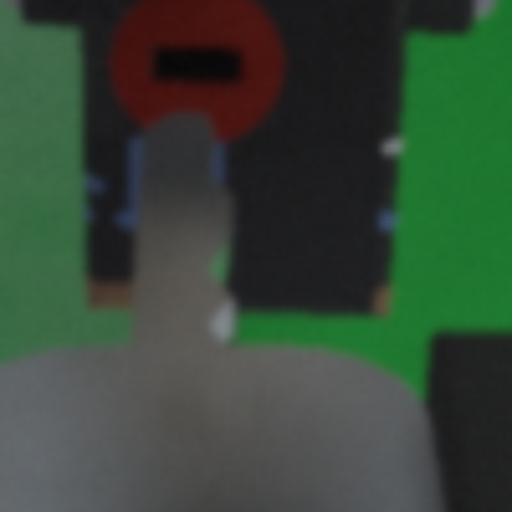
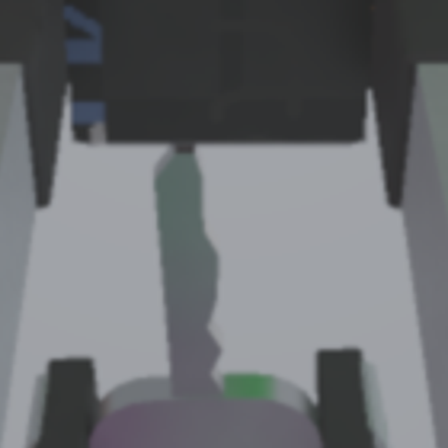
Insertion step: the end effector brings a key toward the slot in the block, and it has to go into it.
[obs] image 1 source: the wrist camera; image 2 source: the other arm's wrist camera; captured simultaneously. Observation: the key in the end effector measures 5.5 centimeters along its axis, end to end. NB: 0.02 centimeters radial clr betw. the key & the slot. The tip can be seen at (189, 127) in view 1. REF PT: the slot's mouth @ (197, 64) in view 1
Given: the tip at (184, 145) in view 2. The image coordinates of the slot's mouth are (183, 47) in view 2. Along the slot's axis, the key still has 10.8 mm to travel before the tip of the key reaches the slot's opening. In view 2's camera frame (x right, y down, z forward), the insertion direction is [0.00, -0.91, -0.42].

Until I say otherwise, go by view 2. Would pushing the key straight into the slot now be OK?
No. Tilt the key's rear end 2.7° left, pivoting on its tip. Then slide it straight in.
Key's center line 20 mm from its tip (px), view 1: (188, 275)
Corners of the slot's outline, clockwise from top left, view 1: (150, 45), (244, 47), (243, 84), (150, 82)
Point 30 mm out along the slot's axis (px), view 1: (173, 261)
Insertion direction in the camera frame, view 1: [0.07, -0.54, 0.84]
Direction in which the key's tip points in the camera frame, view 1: [0.02, -0.56, 0.83]
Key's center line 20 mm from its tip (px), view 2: (196, 308)
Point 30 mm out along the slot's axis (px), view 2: (186, 305)
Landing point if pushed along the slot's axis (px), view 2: (183, 46)
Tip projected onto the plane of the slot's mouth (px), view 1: (197, 65)
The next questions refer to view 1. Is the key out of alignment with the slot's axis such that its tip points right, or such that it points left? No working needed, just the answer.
Left
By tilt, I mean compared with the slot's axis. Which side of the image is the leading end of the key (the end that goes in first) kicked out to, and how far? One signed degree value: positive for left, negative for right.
2.8°
